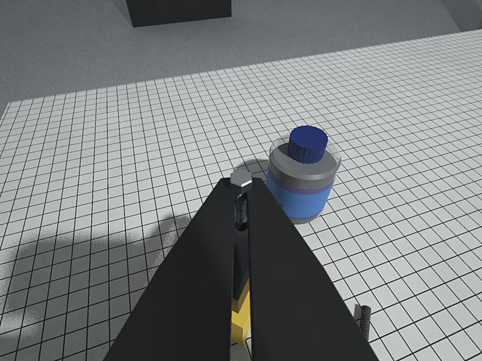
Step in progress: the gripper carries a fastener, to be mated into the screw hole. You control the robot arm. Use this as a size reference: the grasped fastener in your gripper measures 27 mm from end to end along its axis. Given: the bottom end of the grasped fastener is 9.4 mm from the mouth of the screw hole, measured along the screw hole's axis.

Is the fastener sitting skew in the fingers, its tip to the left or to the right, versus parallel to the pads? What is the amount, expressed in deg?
0 deg
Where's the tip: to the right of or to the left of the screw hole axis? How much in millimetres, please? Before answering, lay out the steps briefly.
Tip at [240, 219], screw hole at [241, 225]
Gap along the axis ≈ 9.4 mm
Pushed straight in, it lands at [240, 230]
Its miss has a component of 0.3 px to the left
Scale that way ≈ 2.12 px/mm
Offset = 0.3 / 2.12 = 0.1 mm
Answer: Left, 0.1 mm
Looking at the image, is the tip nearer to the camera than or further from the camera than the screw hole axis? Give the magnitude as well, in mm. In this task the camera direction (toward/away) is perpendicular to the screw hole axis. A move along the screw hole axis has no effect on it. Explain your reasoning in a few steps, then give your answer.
Tip at [240, 219], screw hole at [241, 225]
Gap along the axis ≈ 9.4 mm
Pushed straight in, it lands at [240, 230]
Its miss has a component of 5.1 px nearer to the camera
Scale that way ≈ 1.82 px/mm
Offset = 5.1 / 1.82 = 2.8 mm
Answer: Nearer, 2.8 mm
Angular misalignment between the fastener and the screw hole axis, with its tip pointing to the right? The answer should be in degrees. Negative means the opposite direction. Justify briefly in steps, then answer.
Tip at [240, 219]
20 mm back along its center line: [240, 189]
If it were straight, that would be at [240, 189]
The difference has a component of 0.0 px to the left
At about 2.59 px/mm, that's 0.0 / 2.59 = 0.0 mm
Its top leans asin(0.0 / 20) = 0° that way
Answer: 0
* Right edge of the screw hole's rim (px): [248, 225]
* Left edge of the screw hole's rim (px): [234, 225]
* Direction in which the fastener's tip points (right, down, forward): [0.00, 0.68, 0.74]
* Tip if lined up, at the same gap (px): [241, 213]
